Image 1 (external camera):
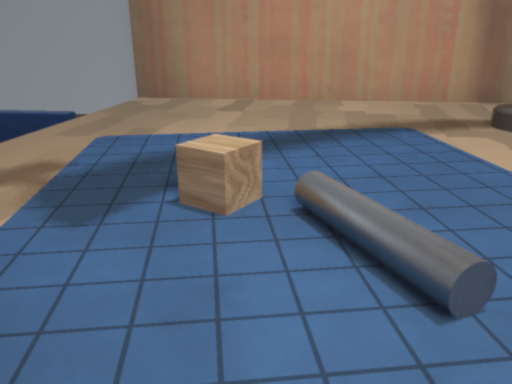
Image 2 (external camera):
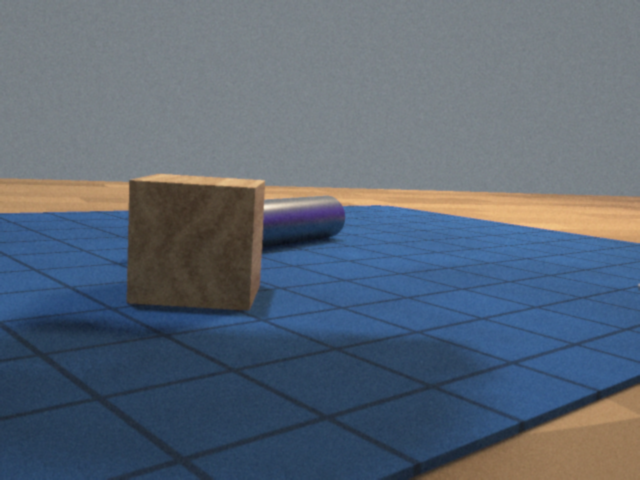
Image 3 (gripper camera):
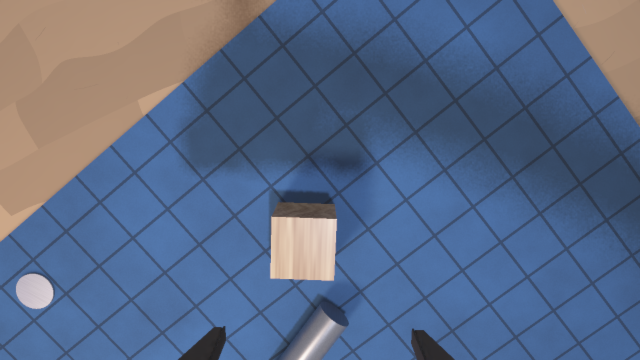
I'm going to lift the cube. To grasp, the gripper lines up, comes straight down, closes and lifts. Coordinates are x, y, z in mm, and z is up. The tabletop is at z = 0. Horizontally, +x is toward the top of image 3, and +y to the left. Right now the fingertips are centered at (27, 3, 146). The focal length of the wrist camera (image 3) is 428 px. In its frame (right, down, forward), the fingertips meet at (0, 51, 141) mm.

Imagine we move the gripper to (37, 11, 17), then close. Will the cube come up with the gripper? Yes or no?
Yes

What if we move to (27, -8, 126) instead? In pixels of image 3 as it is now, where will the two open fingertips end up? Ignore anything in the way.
(266, 305) and (428, 307)
